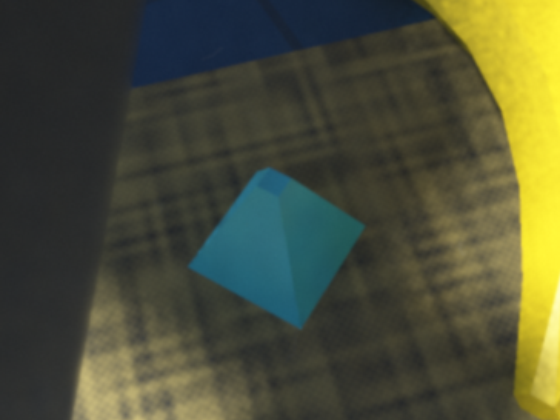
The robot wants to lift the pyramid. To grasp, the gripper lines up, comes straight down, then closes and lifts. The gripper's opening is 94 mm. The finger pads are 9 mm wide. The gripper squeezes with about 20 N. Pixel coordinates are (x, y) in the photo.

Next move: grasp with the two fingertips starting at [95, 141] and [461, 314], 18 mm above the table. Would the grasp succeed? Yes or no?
Yes
